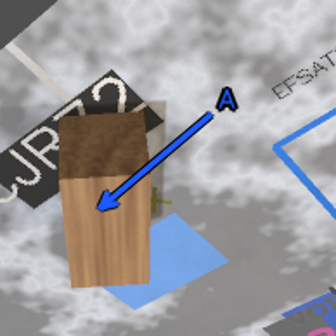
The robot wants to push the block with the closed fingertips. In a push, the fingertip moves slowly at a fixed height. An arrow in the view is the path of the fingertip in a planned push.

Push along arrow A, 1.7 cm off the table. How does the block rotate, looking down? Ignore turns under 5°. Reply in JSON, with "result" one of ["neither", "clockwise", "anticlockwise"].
{"result": "anticlockwise"}
